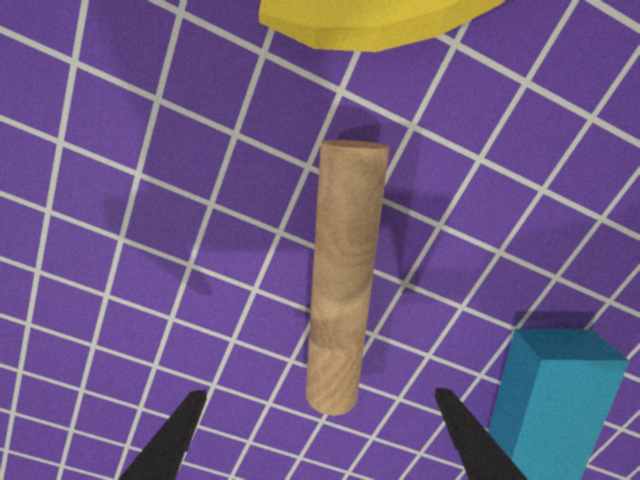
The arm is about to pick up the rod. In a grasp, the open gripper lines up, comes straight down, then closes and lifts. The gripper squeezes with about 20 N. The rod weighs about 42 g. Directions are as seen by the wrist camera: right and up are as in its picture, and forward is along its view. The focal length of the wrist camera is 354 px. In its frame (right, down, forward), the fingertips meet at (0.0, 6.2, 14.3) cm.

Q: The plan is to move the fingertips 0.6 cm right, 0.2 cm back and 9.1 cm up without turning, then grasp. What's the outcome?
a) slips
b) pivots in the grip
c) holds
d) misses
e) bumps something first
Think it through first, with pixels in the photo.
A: Open fingertips: (219, 166) and (450, 164)
Their height above the table: 1.4 cm
Way in: clear.
The fingers overlap it by 1.3 cm from their tips.
Width at the pads: 2.6 cm
Once gripped, the pads press on it about 5° from head-on.
Weight: about 42 g
Center of mass: (341, 286), 5.5 cm horizontally from the middle of where it's gripped
The pads can hold that.
Answer: c
